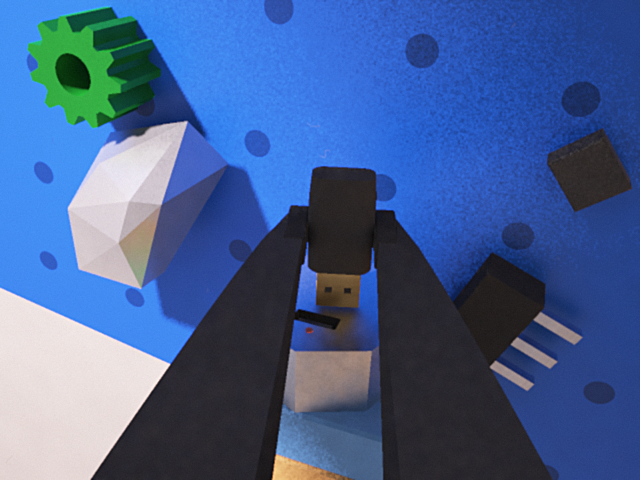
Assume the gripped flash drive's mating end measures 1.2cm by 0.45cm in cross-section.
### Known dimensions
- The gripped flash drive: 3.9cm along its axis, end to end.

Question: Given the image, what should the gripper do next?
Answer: Twist the gripped flash drive 17.0° clockwise, as seen from its back end. Move the gripped flash drive 5.6 mm to the left and 6.5 mm toward the viewer. Then push it straight in.

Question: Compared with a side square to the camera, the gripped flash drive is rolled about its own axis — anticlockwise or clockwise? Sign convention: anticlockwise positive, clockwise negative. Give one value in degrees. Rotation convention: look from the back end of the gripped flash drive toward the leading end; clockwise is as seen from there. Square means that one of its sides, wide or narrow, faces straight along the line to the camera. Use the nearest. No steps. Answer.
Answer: 0.0

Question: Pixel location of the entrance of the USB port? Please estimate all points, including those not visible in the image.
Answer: (316, 319)

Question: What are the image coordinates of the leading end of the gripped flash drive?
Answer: (337, 302)

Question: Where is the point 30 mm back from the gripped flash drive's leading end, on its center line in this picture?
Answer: (342, 206)

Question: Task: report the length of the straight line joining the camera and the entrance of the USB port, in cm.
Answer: 16.2 cm

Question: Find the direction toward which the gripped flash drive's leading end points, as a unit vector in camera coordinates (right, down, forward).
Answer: [-0.03, 0.87, 0.49]

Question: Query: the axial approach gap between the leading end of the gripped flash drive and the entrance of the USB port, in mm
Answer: 1.2 mm

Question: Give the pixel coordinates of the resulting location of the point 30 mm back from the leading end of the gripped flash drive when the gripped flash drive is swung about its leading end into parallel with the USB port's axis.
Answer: (342, 206)

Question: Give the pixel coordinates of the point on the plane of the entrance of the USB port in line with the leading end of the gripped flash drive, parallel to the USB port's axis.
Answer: (337, 305)

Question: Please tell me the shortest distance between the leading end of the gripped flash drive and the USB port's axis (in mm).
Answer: 8.6 mm
